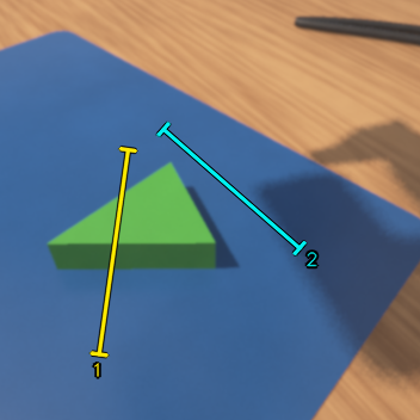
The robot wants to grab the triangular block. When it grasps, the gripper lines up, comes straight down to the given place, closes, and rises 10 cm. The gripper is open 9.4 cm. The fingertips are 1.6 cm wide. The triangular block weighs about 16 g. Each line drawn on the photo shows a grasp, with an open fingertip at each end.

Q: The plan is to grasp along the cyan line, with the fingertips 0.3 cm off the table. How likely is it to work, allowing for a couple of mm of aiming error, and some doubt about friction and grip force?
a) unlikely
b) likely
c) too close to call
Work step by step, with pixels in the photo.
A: Open fingertips: (163, 129) and (299, 248)
Way in: clear.
Between the pads: nothing. They close 1.0 cm to the side of it.
Answer: a
